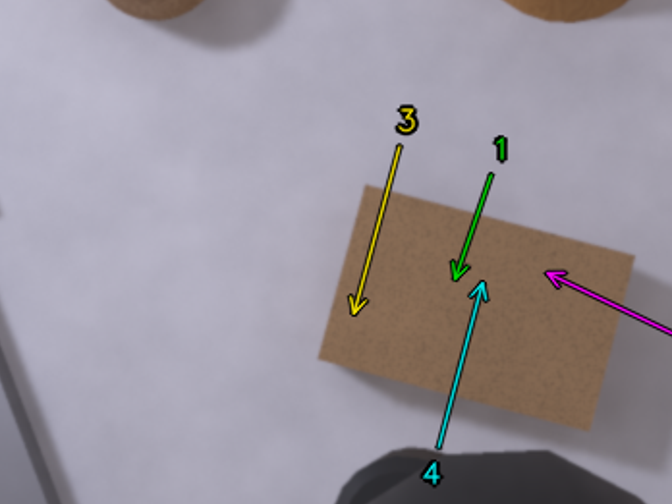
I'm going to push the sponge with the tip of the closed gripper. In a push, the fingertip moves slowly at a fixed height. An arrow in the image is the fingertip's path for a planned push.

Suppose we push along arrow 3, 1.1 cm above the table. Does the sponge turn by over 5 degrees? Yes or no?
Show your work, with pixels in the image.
The push goes from (399, 146) to (354, 313).
In the image, it goes mostly down.
The center of mass is at (477, 310).
The push's line passes left of the center of mass.
Pushing down, left of the center of mass, turns it counterclockwise.
Answer: Yes
